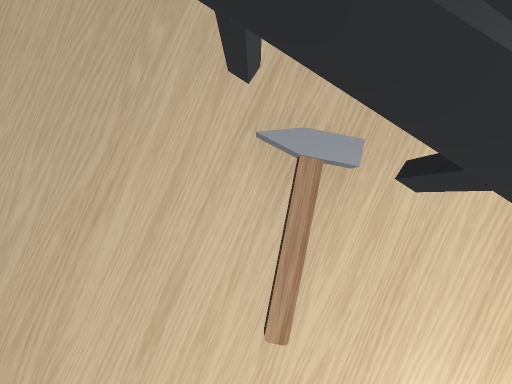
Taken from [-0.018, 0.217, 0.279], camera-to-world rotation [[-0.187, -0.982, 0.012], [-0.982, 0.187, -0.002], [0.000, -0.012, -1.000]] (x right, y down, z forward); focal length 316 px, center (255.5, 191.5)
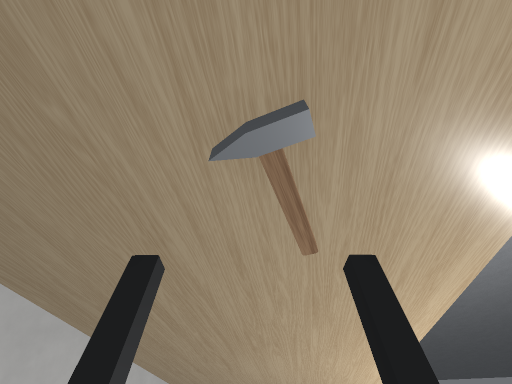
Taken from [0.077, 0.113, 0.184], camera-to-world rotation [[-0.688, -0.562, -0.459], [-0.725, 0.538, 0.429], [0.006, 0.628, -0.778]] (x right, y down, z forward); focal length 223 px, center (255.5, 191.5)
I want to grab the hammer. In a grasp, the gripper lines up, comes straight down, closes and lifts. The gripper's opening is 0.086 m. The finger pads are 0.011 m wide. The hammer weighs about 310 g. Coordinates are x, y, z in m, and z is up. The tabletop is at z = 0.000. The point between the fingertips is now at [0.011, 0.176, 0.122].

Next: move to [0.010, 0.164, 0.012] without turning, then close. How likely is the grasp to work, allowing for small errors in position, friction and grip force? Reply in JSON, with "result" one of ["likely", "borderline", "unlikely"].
{"result": "borderline"}
